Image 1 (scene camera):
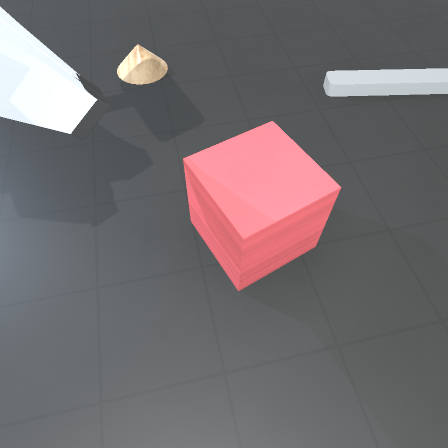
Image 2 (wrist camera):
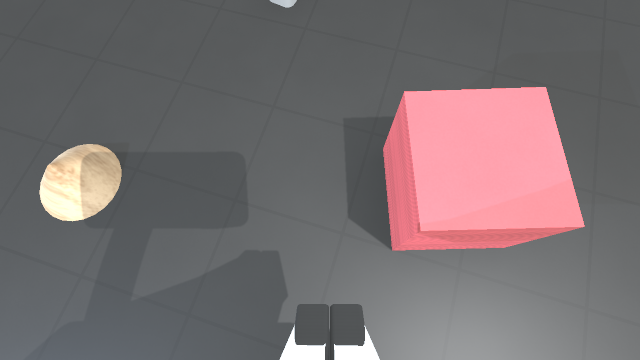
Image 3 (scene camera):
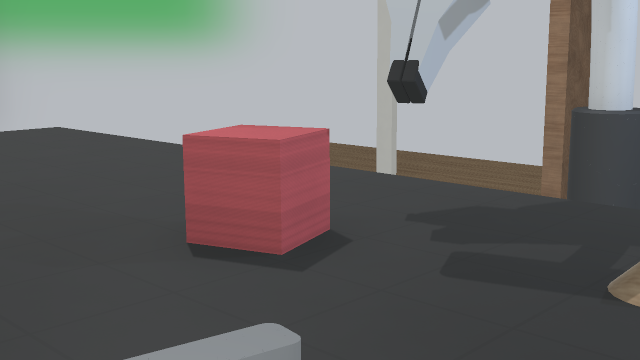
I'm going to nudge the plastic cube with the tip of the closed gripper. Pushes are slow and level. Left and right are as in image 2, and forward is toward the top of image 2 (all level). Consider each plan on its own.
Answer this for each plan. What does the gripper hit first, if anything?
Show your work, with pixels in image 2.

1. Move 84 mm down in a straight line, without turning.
Path of the gripper's tip: (329, 337) to (329, 315)
Height above the table: 69 mm to -15 mm
After 64 mm, a finger hits the table at (314, 336).
Answer: The table

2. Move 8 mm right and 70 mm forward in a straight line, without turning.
Path of the gripper's tip: (329, 337) to (354, 92)
Height above the table: 69 mm to 69 mm
Nothing is in the way.
Answer: Nothing

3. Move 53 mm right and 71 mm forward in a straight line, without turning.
Path of the gripper's tip: (329, 337) to (497, 87)
Height above the table: 69 mm to 69 mm
Nothing is in the way.
Answer: Nothing
